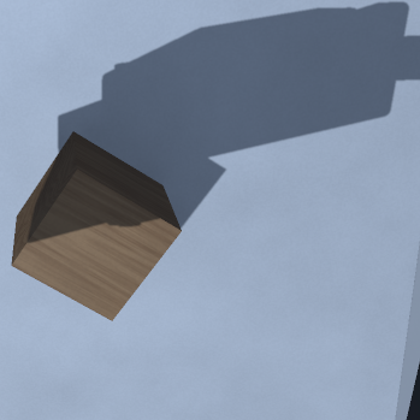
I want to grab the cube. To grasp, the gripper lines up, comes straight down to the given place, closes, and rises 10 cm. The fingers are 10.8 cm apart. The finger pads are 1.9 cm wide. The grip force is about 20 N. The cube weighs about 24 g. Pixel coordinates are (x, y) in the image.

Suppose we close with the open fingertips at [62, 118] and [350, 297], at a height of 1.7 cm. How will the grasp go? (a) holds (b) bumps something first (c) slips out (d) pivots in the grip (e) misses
c
